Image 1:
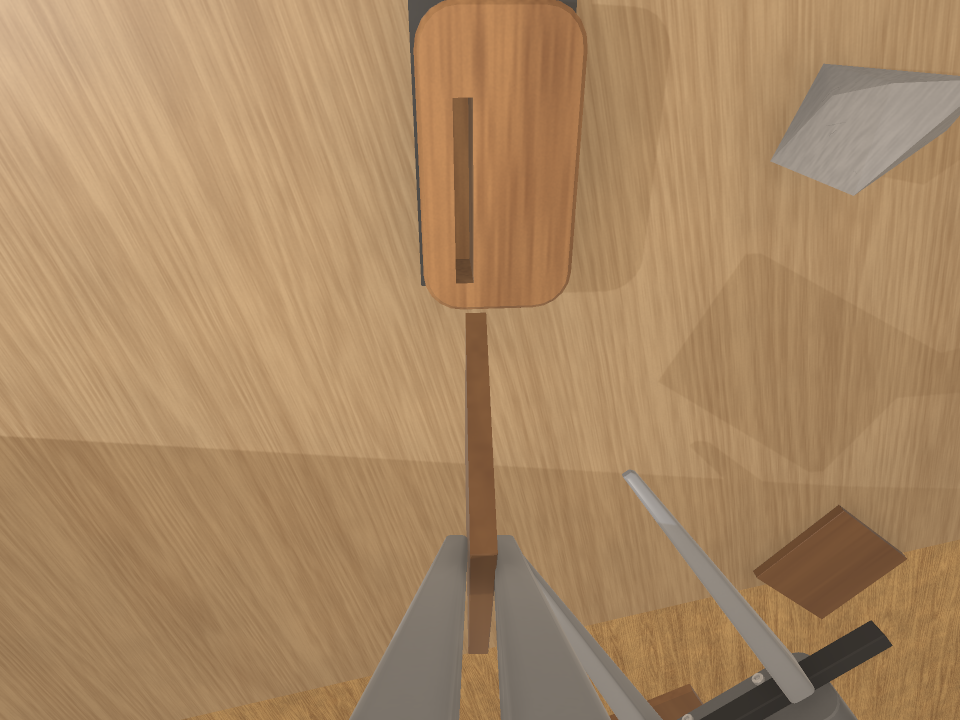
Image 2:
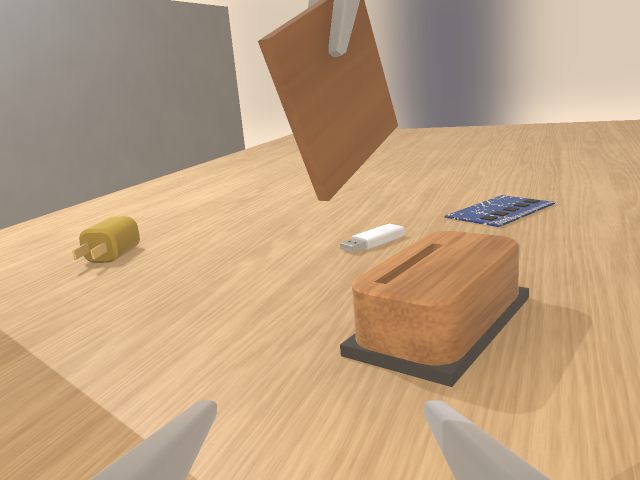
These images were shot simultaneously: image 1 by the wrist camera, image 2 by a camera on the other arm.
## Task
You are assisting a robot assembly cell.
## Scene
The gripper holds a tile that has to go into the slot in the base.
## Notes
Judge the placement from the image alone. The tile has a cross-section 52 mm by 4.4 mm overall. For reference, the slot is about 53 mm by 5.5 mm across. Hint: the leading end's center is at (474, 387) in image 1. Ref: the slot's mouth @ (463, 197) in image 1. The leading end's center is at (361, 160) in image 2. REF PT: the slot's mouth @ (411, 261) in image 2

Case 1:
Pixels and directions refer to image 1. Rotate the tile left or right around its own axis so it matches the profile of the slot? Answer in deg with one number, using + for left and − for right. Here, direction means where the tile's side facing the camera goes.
0

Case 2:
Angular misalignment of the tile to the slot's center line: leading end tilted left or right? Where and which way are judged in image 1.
right

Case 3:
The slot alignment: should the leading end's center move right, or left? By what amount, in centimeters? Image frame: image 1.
right, 0.51 cm

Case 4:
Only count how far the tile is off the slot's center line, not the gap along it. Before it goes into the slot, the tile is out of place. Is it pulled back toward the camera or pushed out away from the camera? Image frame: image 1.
Pushed out

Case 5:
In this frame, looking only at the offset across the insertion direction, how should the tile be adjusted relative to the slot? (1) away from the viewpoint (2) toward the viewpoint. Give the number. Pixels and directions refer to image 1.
2

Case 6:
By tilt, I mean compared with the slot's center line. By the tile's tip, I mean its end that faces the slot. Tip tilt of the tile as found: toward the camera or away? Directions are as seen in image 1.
As found, the tip is tilted 20° toward the camera.

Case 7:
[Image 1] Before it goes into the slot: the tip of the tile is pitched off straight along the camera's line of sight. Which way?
Toward the lens
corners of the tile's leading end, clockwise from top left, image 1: (465, 312), (486, 312), (481, 445), (464, 446)
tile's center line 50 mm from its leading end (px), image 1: (480, 591)
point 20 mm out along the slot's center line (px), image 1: (468, 217)
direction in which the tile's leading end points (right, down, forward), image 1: [-0.03, -0.76, 0.65]
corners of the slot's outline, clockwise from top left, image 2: (374, 281), (432, 243), (443, 244), (386, 284)
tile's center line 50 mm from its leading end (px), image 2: (316, 20)
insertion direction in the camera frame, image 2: [0.08, 0.95, 0.30]
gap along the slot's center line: 4.95 cm
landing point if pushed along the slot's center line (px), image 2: (369, 289)
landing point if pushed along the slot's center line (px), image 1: (463, 304)

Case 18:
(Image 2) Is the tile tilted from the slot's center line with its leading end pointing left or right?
right

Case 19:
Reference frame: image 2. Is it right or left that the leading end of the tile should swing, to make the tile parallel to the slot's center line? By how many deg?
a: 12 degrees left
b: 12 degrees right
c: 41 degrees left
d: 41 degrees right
a
